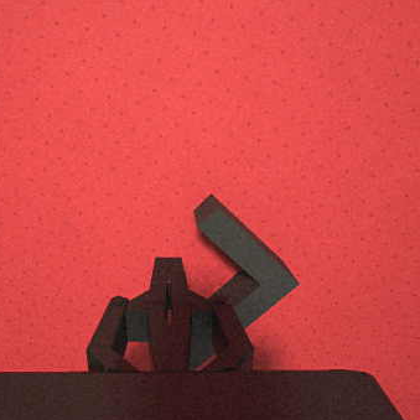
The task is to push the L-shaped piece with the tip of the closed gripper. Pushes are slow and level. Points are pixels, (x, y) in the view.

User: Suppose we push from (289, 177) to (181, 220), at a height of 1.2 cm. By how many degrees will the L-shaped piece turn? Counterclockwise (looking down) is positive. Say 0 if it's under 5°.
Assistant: 29
